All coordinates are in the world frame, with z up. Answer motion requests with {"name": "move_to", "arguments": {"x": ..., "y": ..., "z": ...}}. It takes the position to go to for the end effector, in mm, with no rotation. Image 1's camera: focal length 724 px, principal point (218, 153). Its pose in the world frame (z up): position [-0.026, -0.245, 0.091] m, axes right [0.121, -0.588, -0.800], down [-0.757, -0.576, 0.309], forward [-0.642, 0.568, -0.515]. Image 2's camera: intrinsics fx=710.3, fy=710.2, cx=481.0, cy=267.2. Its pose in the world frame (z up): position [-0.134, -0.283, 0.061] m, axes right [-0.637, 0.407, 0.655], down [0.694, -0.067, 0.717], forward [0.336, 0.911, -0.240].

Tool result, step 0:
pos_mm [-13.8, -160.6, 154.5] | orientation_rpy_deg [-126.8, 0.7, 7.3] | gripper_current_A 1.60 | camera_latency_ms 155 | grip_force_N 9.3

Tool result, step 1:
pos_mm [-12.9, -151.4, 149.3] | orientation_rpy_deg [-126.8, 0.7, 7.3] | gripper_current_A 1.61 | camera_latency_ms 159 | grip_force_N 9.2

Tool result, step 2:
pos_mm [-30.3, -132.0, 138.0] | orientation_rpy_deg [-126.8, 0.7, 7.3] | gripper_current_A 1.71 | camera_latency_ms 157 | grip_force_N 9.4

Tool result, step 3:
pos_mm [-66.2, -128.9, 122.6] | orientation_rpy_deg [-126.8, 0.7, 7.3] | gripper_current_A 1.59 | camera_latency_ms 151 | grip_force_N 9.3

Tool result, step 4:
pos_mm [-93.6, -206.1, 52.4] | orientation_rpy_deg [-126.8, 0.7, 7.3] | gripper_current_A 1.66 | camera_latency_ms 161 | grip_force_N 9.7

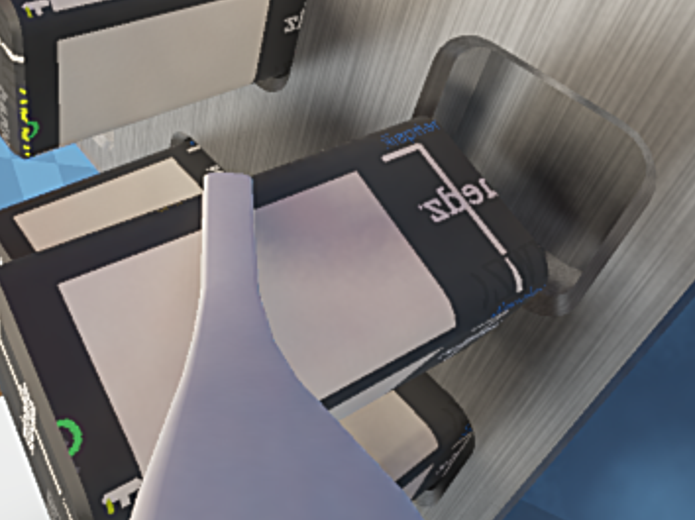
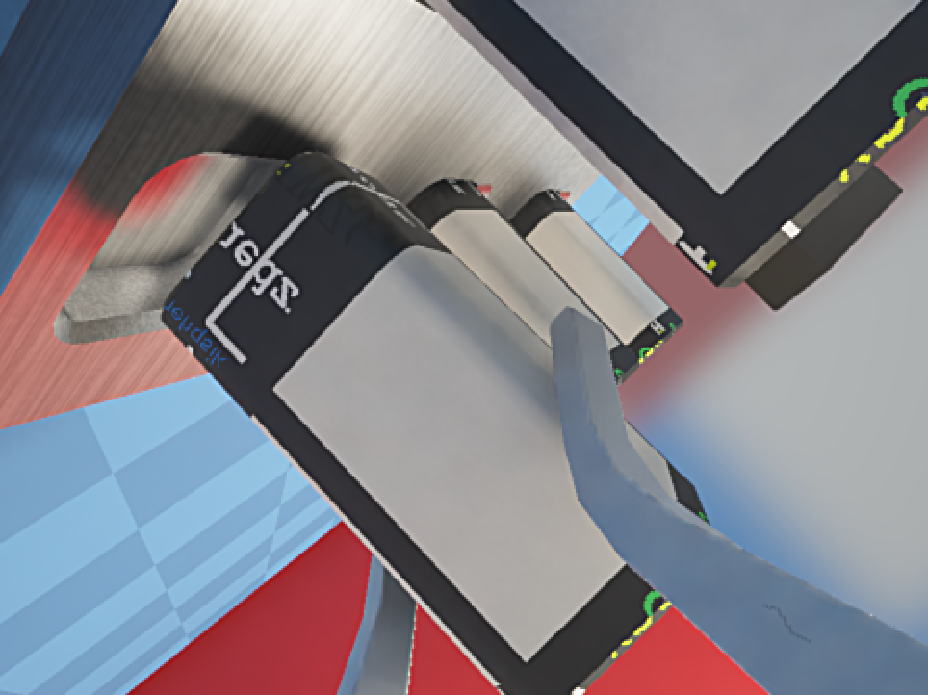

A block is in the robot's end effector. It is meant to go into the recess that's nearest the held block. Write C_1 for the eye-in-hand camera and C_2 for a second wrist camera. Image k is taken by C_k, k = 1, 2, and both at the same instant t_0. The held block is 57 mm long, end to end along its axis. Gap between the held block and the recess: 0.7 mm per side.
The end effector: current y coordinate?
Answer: -206.1 mm

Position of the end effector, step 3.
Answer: [-66.2, -128.9, 122.6]

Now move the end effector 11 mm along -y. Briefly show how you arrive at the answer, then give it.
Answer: Now at [-93.6, -206.1, 52.4]
Move by [0.0, -11.0, 0.0]
x: -93.6 + 0.0 = -93.6
y: -206.1 - 11.0 = -217.1
z: 52.4 + 0.0 = 52.4
Answer: {"name": "move_to", "arguments": {"x": -93.6, "y": -217.1, "z": 52.4}}

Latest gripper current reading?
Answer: 1.66 A
